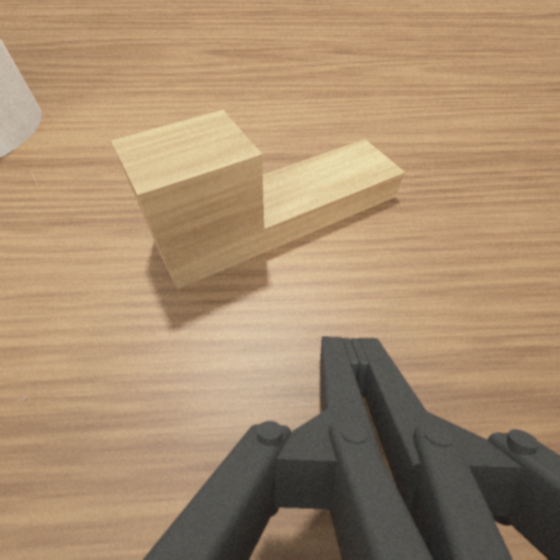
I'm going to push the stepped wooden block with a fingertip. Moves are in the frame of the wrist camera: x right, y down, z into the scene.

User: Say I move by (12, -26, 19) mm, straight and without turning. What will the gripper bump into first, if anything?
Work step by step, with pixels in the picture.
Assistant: Path of the gripper's tip: (348, 353) to (372, 269)
Height above the table: 11 mm to 11 mm
Nothing is in the way.
Answer: Nothing

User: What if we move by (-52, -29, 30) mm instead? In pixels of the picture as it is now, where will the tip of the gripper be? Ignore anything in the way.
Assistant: (202, 263)
